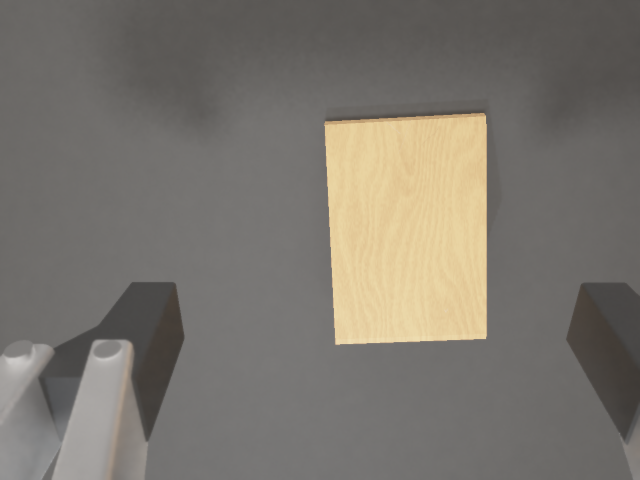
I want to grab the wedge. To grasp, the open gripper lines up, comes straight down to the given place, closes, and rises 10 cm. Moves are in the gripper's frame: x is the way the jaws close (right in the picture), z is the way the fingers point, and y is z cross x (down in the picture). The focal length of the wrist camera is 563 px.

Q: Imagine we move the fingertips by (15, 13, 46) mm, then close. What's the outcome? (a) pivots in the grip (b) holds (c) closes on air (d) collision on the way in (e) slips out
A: c

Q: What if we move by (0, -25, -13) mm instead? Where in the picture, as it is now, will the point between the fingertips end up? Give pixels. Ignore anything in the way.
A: (387, 241)

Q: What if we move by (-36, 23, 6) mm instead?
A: (221, 373)

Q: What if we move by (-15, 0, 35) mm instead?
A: (311, 232)

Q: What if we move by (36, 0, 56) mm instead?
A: (483, 198)

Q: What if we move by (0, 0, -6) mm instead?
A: (377, 329)

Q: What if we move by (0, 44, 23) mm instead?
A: (363, 384)
